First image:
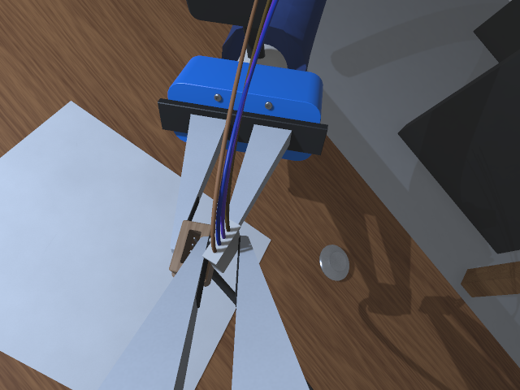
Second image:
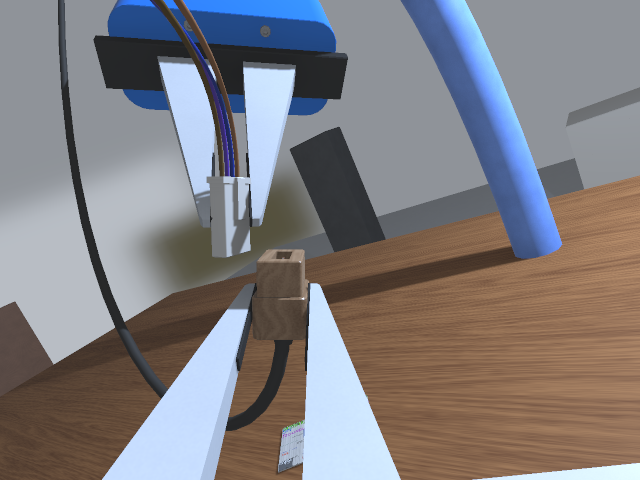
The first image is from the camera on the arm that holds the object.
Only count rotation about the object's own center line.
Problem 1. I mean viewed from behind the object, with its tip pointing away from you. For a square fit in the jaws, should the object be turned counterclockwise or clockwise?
Counterclockwise
